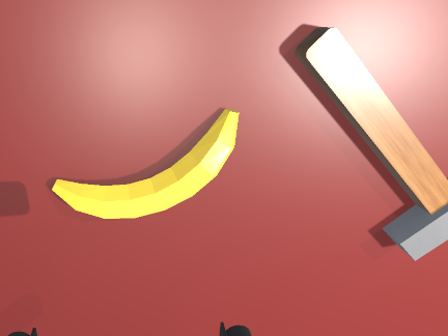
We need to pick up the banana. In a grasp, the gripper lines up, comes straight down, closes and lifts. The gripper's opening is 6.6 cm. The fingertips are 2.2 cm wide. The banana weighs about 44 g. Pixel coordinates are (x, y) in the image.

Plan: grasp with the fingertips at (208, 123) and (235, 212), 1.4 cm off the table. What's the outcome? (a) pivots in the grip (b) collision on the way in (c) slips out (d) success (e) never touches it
c
